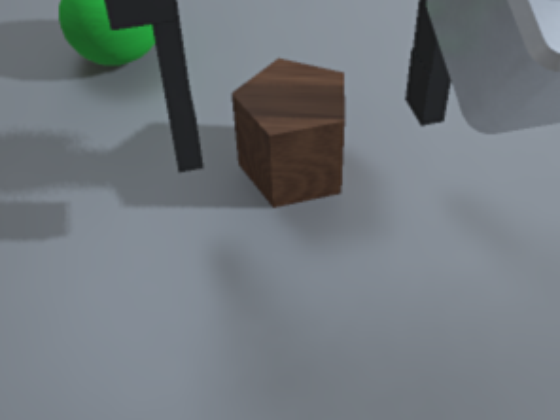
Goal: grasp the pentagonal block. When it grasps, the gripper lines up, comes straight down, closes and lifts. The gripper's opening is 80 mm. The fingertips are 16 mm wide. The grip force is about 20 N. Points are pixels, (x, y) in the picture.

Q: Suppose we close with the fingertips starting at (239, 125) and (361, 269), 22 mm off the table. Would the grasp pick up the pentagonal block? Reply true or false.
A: false
